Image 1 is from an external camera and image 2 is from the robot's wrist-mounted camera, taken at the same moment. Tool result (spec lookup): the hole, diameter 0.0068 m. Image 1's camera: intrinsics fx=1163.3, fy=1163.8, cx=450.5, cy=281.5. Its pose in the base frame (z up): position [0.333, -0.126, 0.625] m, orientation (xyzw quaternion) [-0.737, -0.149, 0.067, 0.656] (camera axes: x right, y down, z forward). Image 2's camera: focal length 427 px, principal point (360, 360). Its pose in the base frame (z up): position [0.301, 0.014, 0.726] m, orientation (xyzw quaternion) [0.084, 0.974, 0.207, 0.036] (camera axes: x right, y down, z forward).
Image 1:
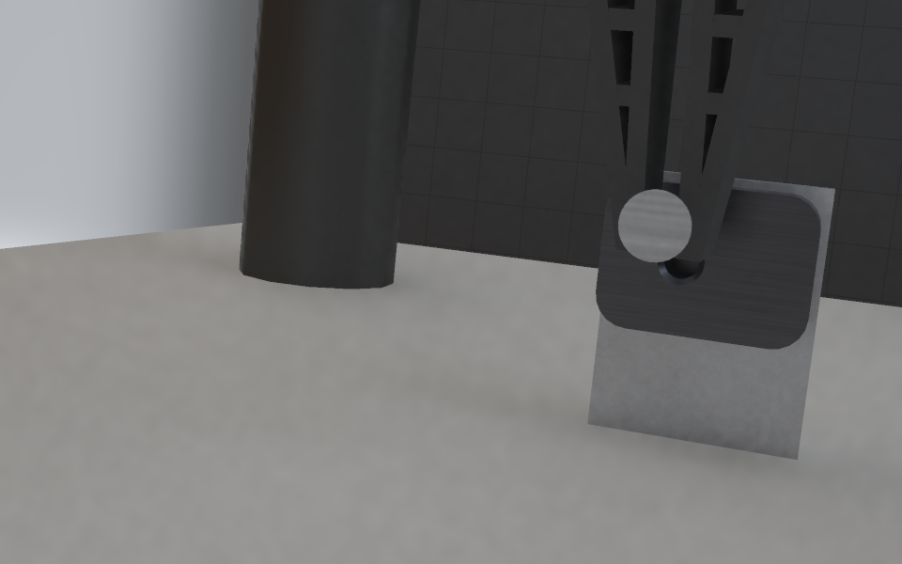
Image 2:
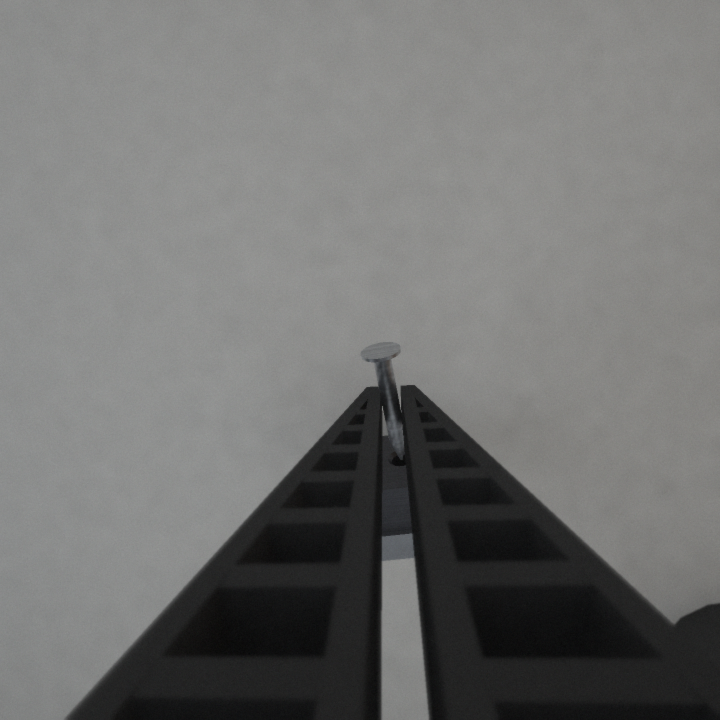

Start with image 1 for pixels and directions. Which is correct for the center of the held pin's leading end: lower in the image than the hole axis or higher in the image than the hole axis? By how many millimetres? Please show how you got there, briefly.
Tip at (680, 215), hole at (680, 262)
Gap along the axis ≈ 6.5 mm
Pushed straight in, it lands at (684, 214)
Its miss has a component of 48.1 px toward the top of the picture
Scale that way ≈ 5.06 px/mm
Offset = 48.1 / 5.06 = 9.5 mm
Final answer: 9.5 mm higher

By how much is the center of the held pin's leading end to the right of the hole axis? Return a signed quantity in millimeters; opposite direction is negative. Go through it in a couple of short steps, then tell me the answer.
Tip at (680, 215), hole at (680, 262)
Gap along the axis ≈ 6.5 mm
Pushed straight in, it lands at (684, 214)
Its miss has a component of 2.2 px to the right
Scale that way ≈ 5.12 px/mm
Offset = 2.2 / 5.12 = 0.4 mm
Final answer: 0.4
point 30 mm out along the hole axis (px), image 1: (660, 275)
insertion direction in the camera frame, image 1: [0.31, -0.09, 0.95]
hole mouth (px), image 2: (401, 457)
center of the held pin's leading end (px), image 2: (401, 459)
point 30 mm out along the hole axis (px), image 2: (388, 382)
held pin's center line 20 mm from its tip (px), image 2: (391, 406)
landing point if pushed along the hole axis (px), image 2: (404, 475)

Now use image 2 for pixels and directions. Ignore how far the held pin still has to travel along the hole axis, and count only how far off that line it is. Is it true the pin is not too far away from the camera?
Yes

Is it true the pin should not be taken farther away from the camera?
No

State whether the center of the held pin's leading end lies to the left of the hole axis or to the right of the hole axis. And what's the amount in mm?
0.0 mm
